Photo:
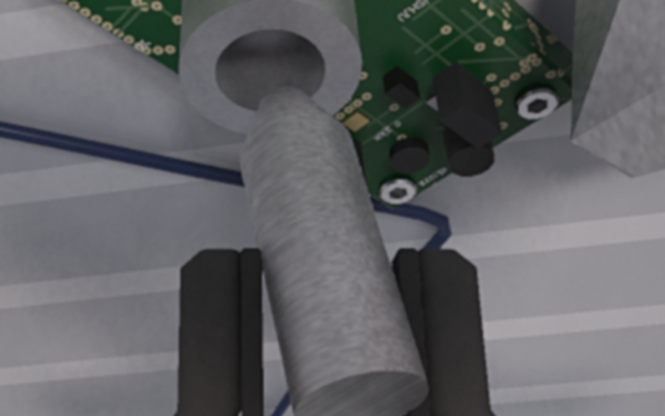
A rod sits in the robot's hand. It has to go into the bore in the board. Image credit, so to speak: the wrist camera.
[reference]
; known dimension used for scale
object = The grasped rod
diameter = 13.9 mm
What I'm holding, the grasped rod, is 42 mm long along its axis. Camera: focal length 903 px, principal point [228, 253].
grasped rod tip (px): [282, 104]
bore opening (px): [270, 72]
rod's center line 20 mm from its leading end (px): [315, 229]
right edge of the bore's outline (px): [325, 69]
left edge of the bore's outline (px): [214, 75]
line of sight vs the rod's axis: 47.5 degrees
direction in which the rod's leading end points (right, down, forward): [-0.16, -0.81, 0.56]
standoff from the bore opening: 5 mm
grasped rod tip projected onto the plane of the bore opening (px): [281, 76]
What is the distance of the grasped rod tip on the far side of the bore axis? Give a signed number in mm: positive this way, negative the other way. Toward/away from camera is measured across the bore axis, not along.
1
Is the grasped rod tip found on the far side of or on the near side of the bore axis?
far side
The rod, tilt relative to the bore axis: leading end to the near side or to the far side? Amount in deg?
2.0 degrees to the near side
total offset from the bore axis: 2 mm
